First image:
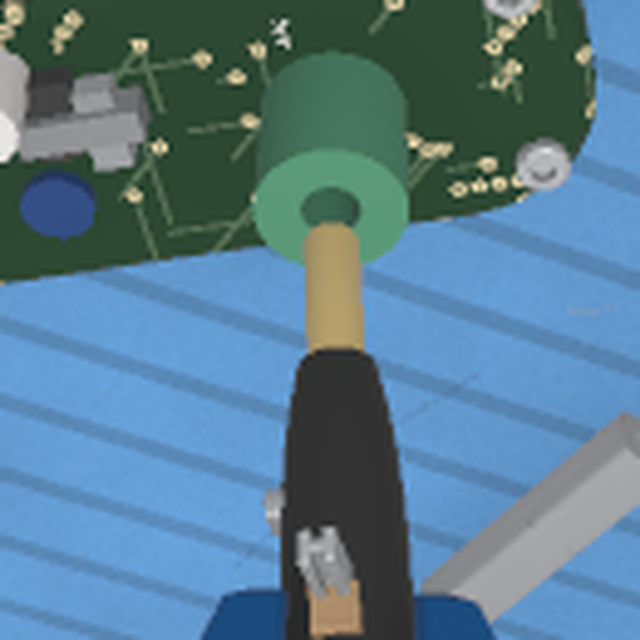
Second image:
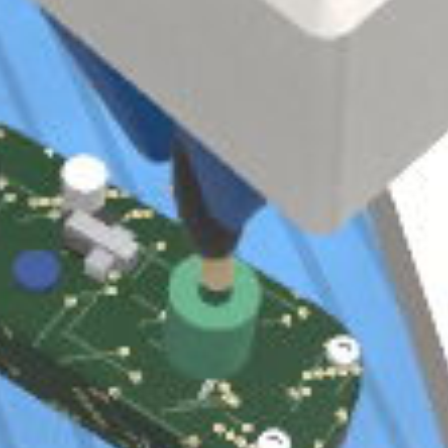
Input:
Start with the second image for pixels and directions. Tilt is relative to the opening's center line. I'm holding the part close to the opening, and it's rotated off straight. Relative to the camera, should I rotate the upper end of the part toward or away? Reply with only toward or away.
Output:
away
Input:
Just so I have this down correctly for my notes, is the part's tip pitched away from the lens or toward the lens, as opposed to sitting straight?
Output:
Away
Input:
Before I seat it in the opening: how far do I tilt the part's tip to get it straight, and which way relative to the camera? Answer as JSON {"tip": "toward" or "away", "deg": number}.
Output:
{"tip": "toward", "deg": 12}
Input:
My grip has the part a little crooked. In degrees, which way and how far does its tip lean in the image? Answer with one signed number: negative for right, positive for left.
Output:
-5°
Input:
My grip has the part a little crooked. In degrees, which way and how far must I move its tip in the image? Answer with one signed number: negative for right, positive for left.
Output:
5°
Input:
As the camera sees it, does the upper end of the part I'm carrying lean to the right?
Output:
No
